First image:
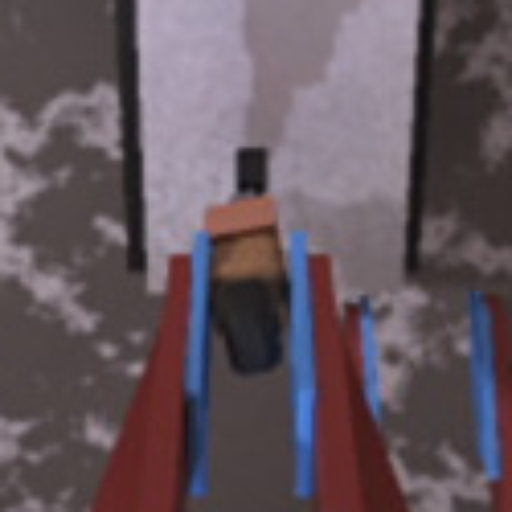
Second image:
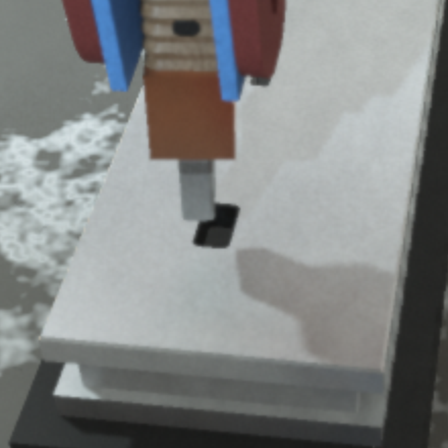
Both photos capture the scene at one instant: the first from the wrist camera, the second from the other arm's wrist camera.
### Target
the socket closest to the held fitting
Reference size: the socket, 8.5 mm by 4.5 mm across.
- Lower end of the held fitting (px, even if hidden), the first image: (246, 214)
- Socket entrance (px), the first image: (252, 172)
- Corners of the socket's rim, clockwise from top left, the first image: (238, 149), (265, 149), (265, 194), (238, 194)
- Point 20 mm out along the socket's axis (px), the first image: (252, 231)
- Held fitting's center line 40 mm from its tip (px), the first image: (249, 330)
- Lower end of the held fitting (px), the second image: (199, 203)
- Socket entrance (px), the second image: (216, 225)
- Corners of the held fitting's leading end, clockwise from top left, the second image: (185, 187), (215, 187), (213, 220), (182, 220)
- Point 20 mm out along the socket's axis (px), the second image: (204, 111)
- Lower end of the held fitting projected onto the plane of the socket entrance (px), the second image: (204, 243)
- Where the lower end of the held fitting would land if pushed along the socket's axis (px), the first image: (246, 193)

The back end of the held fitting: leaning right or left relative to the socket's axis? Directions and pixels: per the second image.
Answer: Right

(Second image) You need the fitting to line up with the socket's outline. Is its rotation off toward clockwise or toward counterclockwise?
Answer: It's off toward counterclockwise.

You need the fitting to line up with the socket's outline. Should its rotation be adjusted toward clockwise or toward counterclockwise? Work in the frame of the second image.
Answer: It should be adjusted toward clockwise.

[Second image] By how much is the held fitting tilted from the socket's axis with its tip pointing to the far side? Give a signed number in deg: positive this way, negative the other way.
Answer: -7

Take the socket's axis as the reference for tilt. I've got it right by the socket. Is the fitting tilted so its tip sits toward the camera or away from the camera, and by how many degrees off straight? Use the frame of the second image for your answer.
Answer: Tip toward the camera, 7°

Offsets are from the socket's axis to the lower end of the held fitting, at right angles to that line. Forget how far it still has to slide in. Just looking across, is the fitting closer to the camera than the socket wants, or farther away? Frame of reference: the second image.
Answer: closer

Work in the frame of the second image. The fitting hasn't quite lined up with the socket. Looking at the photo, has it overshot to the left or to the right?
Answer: It has overshot to the left.

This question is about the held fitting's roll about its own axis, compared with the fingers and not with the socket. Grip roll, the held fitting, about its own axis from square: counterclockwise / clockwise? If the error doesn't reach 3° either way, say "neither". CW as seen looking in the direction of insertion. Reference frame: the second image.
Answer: Counterclockwise

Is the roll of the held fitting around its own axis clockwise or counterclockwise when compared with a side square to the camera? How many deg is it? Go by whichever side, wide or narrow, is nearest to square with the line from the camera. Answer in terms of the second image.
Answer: Clockwise, 4°

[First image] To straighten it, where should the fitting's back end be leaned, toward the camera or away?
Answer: It should be leaned away from the camera.

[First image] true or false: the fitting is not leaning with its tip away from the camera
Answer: false
